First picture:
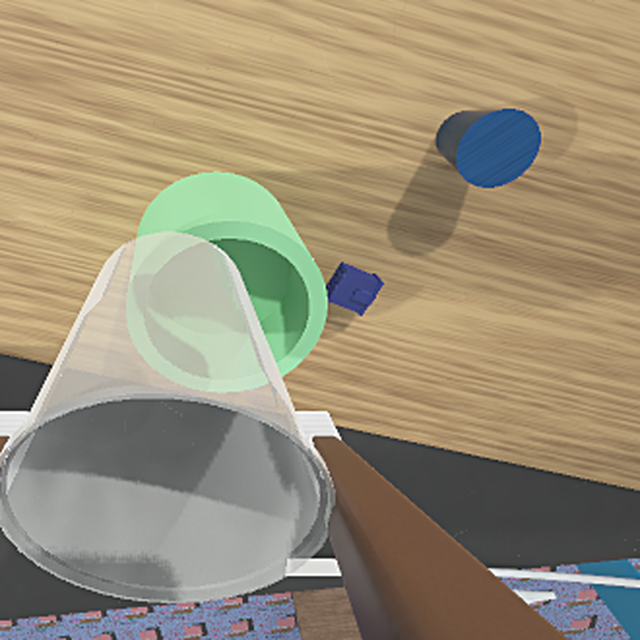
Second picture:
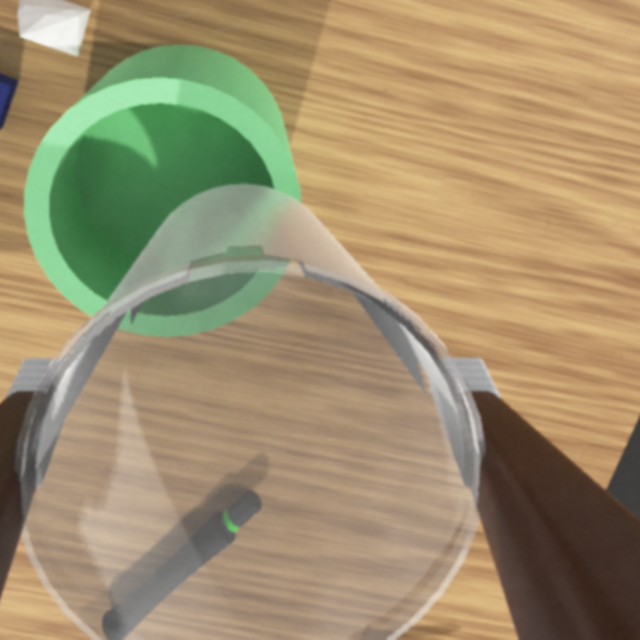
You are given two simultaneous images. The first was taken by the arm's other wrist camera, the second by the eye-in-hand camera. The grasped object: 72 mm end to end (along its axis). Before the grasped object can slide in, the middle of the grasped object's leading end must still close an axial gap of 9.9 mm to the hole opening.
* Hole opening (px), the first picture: (225, 313)
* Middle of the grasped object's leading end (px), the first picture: (169, 296)
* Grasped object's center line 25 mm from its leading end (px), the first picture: (167, 349)
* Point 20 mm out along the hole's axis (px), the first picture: (232, 348)
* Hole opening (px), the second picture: (163, 213)
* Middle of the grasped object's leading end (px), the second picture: (241, 277)
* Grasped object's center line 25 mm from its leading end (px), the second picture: (244, 325)
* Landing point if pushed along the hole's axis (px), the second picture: (241, 259)
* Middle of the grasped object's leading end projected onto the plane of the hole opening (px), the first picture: (169, 281)
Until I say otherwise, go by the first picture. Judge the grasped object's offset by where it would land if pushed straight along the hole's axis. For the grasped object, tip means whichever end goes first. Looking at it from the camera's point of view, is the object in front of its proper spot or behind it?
front
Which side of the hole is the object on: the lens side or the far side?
the lens side
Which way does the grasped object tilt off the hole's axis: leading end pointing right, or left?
Right
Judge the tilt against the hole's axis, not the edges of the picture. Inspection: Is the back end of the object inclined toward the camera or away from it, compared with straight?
The back end is inclined 5° away from the camera.
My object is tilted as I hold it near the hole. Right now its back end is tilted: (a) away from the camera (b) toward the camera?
a
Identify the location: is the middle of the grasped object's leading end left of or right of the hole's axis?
Left
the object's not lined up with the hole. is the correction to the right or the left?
to the right
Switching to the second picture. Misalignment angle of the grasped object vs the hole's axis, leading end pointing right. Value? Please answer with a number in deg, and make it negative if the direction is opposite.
-1
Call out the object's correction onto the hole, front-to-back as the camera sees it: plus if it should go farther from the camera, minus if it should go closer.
-10 mm
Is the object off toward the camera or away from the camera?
away from the camera
